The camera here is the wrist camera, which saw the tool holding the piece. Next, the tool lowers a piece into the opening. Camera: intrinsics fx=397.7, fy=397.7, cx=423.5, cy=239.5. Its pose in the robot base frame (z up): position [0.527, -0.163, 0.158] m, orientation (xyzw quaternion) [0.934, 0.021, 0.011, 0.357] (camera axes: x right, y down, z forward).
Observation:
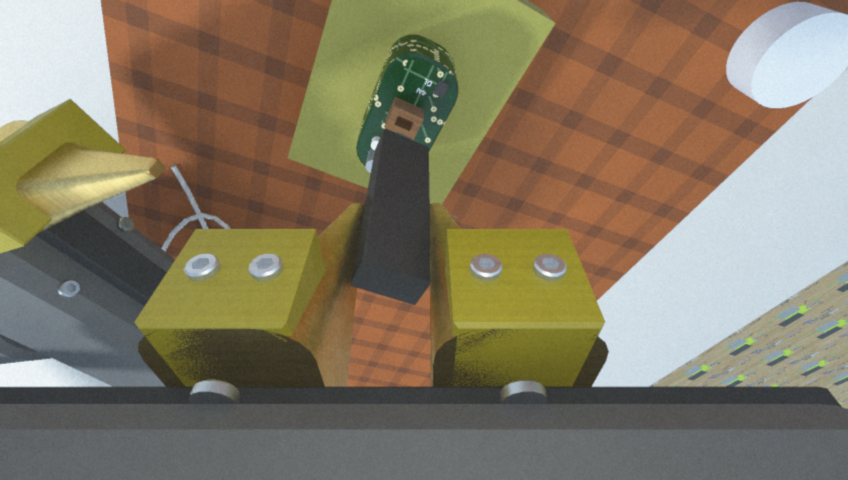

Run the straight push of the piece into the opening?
Yes. It's lined up and straight, so guide it straight in.
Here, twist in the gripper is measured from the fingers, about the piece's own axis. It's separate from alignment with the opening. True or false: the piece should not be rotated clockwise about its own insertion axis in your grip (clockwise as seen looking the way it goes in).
True
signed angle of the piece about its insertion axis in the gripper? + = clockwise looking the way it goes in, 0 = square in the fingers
+25°
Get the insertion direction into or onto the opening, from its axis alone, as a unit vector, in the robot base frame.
[0.00, 0.00, -1.00]
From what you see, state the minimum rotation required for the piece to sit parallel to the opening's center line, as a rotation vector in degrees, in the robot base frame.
[0, 0, 0]
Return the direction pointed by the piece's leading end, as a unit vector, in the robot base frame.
[0.00, 0.00, -1.00]
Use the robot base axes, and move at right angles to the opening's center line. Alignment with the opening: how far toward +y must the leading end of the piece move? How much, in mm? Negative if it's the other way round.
0.0
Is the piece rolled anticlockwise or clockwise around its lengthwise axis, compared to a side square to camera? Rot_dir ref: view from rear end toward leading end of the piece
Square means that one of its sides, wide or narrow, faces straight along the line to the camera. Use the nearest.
clockwise
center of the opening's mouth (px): [404, 123]
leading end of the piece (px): [402, 138]
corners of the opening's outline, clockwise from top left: [398, 115], [414, 122], [409, 131], [394, 124]
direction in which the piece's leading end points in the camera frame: [0.00, -0.67, 0.74]
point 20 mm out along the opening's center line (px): [401, 157]
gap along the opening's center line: 9.5 mm
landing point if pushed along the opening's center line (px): [403, 123]
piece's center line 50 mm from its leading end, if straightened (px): [393, 264]
